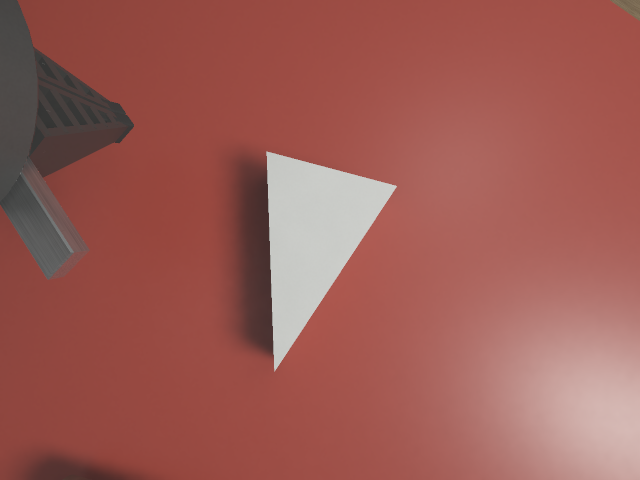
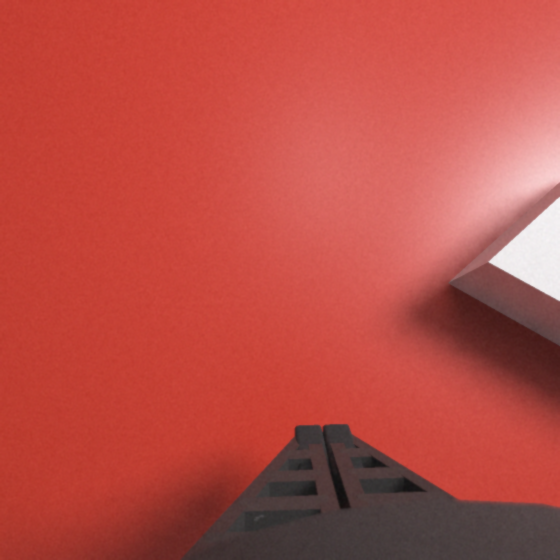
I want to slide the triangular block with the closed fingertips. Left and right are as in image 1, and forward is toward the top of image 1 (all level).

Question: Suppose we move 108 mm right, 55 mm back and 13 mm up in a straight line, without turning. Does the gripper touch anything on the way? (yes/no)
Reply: no
